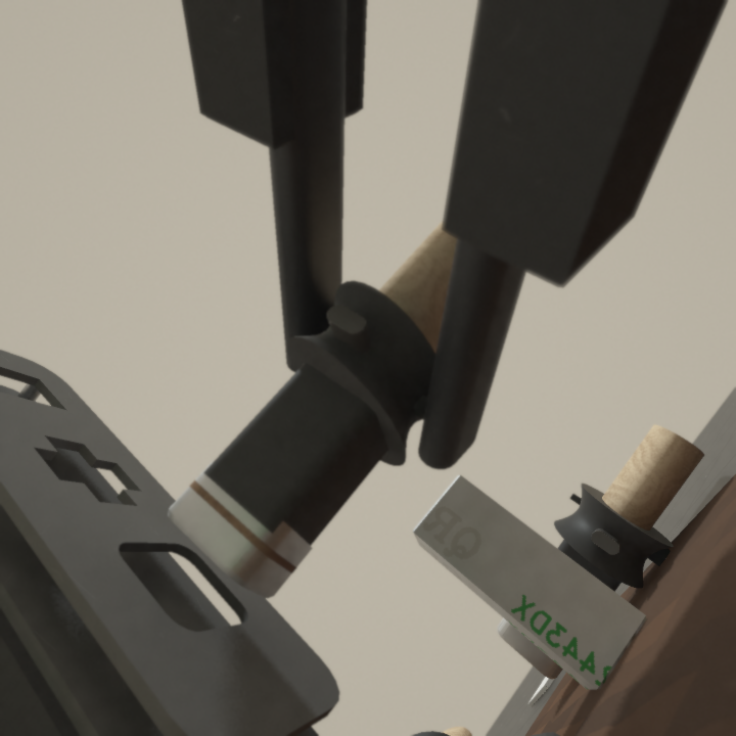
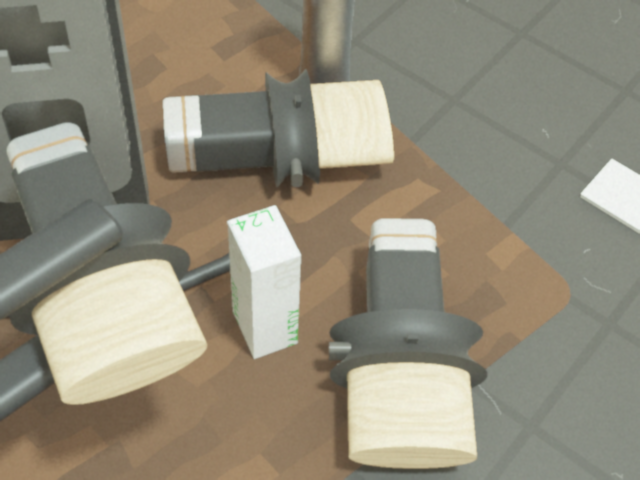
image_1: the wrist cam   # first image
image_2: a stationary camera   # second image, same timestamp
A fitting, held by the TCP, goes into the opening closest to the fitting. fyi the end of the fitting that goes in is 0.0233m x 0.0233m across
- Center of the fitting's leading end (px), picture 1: [219, 557]
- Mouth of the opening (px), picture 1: [186, 582]
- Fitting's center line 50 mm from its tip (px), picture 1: [371, 381]
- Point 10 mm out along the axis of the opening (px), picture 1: [215, 543]
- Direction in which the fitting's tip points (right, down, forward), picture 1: [-0.63, 0.72, -0.30]
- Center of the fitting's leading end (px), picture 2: [47, 154]
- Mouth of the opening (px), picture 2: [47, 127]
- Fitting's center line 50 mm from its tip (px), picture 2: [94, 270]
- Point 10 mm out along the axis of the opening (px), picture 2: [47, 151]
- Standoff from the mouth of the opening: 9 mm
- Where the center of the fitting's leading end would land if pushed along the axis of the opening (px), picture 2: [47, 133]
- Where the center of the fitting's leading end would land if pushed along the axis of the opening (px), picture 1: [193, 592]
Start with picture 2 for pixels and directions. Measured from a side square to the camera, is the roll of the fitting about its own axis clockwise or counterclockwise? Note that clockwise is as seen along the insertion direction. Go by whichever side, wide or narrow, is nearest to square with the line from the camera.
Clockwise
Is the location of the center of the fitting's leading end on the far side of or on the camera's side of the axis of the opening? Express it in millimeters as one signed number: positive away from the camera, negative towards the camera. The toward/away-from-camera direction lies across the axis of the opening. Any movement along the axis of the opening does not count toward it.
3
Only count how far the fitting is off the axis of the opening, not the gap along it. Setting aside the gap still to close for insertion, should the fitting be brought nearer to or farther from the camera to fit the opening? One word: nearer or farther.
nearer
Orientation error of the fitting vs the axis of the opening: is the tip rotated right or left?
Left
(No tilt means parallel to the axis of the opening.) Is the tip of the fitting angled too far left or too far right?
Too far left
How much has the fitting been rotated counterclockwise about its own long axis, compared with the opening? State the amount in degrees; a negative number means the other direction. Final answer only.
1
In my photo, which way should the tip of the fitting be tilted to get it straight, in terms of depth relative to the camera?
Toward the camera
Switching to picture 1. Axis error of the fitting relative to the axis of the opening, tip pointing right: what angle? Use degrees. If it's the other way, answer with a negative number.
-5
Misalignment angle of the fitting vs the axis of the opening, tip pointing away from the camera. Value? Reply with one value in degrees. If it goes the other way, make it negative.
-15
